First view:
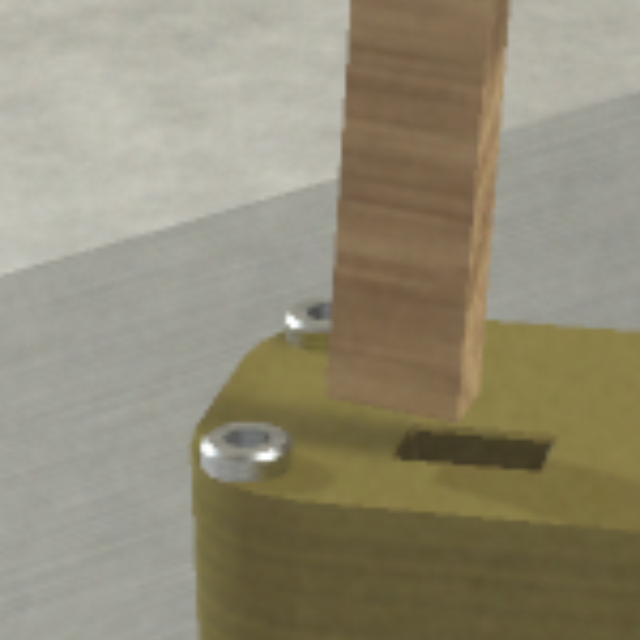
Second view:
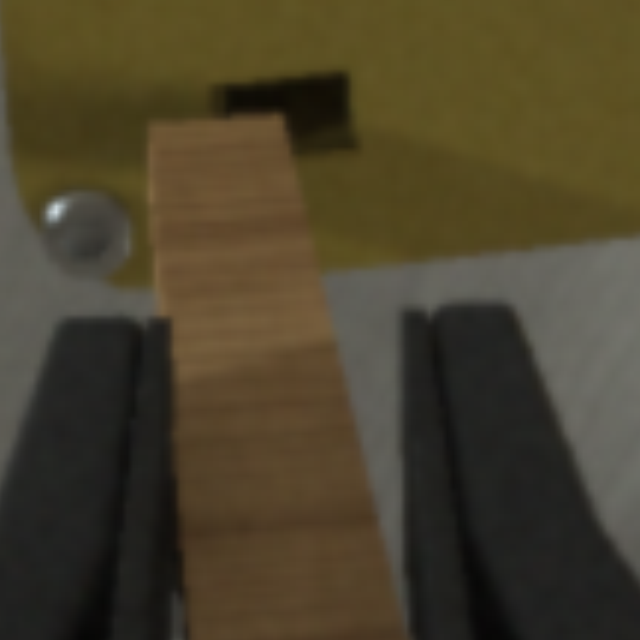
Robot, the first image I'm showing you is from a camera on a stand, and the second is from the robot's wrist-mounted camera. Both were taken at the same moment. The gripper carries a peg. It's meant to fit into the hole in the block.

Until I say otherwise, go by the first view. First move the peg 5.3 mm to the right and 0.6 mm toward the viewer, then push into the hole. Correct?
No. Tilt the peg's back end 5 degrees to the left, pivoting on its tip. Twist it 4 degrees anticlockwise, as seen from its back end. Then make that move, and slide it straight in.
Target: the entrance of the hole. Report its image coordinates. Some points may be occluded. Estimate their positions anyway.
(476, 446)
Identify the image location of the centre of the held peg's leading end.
(402, 395)
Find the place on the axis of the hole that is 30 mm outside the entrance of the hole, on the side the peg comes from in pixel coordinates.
(470, 62)
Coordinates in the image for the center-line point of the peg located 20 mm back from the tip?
(420, 144)
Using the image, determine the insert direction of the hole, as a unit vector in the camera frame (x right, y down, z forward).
[0.07, 0.94, 0.35]
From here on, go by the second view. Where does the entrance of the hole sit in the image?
(285, 119)
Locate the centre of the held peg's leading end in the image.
(216, 157)
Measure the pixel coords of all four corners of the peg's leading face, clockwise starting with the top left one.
(148, 123), (282, 114), (283, 190), (149, 200)
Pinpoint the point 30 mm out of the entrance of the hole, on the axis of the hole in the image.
(291, 320)
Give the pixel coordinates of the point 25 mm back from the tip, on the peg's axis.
(242, 330)
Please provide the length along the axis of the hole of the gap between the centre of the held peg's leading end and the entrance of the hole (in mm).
3.9
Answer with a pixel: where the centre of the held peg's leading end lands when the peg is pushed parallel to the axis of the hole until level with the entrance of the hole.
(217, 135)
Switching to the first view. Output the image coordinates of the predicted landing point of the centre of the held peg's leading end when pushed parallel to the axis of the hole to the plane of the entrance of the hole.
(403, 444)
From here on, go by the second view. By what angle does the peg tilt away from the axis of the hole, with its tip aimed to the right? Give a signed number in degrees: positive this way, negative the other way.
-5
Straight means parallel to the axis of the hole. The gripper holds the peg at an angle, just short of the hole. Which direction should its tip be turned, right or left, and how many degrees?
Right, 5 degrees
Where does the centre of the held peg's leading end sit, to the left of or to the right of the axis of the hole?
Left
